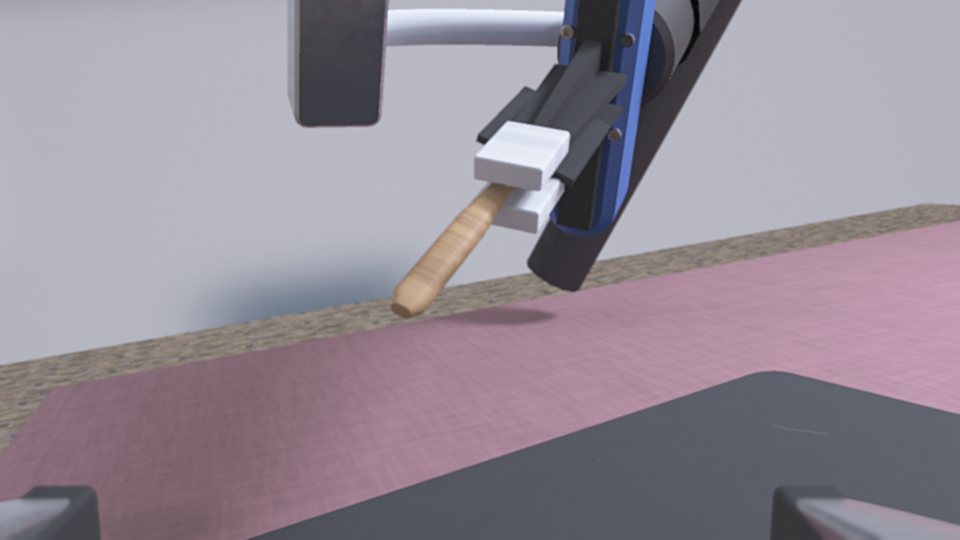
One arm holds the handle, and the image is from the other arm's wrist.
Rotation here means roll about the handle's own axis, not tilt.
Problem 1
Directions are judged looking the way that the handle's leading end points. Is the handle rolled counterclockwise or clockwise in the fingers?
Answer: counterclockwise

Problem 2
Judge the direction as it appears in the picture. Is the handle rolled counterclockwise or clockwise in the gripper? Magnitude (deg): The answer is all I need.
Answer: clockwise, 16 degrees

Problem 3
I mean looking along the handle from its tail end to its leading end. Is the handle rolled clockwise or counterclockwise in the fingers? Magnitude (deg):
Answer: counterclockwise, 16 degrees

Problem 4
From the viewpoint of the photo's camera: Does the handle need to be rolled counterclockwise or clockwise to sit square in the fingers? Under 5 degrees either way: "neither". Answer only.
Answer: counterclockwise
